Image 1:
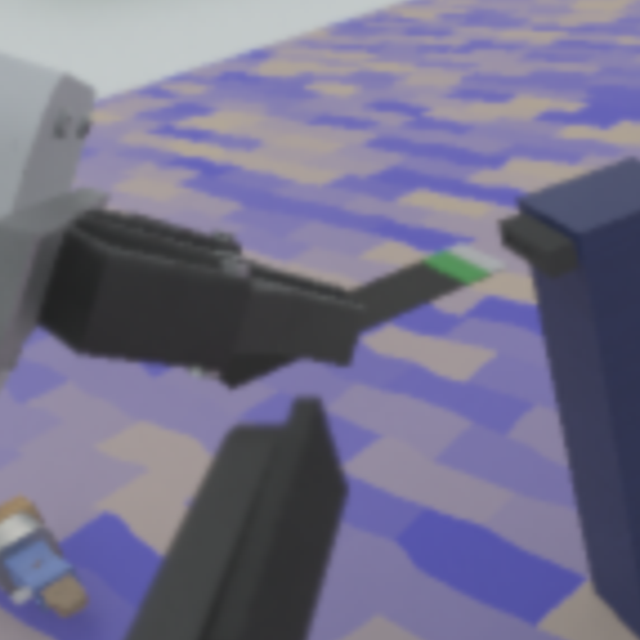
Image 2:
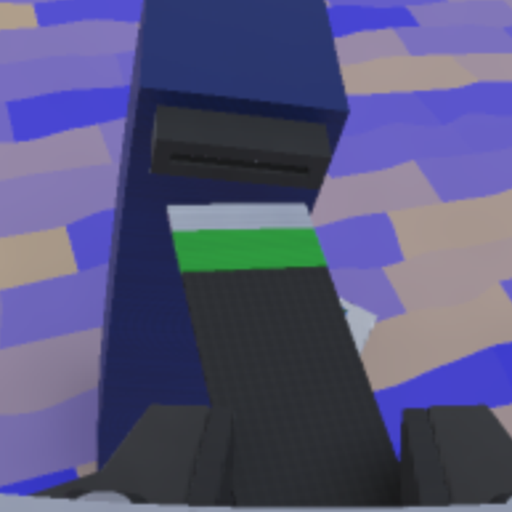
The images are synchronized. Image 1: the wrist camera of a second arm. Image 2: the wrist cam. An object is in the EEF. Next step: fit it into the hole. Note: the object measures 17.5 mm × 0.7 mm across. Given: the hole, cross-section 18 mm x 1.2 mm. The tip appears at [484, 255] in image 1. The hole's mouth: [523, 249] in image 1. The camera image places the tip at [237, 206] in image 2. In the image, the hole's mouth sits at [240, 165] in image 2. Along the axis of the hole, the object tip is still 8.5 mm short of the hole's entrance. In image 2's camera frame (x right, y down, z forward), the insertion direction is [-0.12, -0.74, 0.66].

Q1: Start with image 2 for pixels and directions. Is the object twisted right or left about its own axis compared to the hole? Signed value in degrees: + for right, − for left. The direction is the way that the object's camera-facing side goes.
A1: 1

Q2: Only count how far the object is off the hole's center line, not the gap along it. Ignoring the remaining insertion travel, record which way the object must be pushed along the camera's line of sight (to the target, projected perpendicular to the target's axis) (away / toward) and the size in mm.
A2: Away, 2 mm

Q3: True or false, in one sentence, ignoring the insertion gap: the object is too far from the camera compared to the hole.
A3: False, it is not too far from the camera.

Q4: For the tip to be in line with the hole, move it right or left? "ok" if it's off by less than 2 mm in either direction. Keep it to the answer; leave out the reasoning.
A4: ok

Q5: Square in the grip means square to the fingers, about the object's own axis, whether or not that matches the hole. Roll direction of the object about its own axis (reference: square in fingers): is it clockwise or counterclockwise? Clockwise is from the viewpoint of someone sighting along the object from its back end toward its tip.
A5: Clockwise

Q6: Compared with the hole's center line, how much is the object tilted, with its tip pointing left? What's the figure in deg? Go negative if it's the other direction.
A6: 9

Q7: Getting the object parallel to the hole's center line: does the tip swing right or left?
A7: Right

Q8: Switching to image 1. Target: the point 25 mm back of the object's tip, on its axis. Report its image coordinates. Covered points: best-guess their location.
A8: [378, 300]

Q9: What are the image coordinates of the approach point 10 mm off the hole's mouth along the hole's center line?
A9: [481, 265]

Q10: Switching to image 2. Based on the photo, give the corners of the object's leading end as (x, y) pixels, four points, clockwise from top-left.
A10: [168, 205], [304, 203], [303, 207], [167, 209]

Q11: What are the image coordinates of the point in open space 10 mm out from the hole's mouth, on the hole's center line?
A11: [245, 223]

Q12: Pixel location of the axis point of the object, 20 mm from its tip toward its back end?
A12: [277, 342]

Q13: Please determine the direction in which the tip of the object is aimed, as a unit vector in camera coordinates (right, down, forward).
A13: [-0.27, -0.72, 0.63]

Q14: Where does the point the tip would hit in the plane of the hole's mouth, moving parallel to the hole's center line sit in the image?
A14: [234, 156]

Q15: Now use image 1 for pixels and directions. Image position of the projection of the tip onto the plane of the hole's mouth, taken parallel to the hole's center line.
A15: [520, 241]
